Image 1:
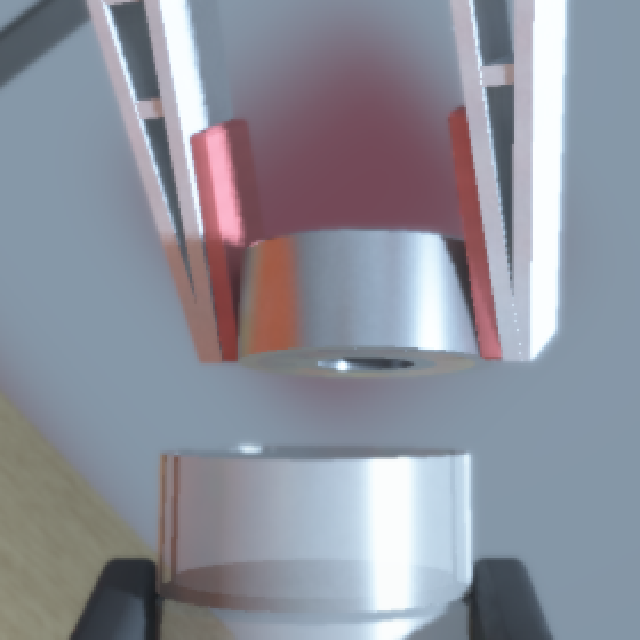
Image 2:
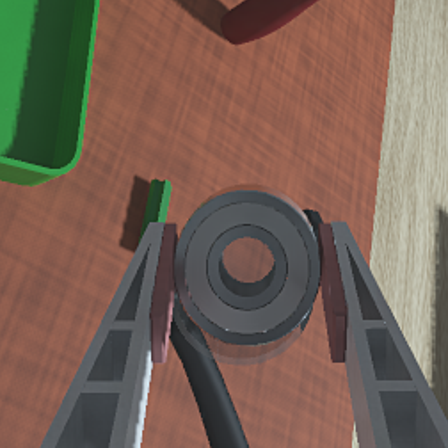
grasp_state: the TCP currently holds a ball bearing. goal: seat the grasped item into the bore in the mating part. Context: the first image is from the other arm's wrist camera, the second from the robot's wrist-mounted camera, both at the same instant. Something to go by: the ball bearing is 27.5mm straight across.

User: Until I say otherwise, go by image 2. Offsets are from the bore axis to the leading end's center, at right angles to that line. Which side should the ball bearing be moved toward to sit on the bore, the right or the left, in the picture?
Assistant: left
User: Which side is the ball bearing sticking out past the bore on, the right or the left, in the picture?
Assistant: right
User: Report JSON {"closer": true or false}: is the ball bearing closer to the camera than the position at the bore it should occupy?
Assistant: {"closer": true}
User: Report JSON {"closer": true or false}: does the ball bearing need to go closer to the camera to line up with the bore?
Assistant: {"closer": false}
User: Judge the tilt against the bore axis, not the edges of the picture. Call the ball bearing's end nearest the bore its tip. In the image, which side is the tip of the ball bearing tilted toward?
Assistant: Right
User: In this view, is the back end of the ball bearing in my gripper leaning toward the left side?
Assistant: Yes
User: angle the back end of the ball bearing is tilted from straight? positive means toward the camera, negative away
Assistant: +6°
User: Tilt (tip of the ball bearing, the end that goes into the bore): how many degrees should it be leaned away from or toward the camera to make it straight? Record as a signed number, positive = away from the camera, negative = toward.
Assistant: -6°
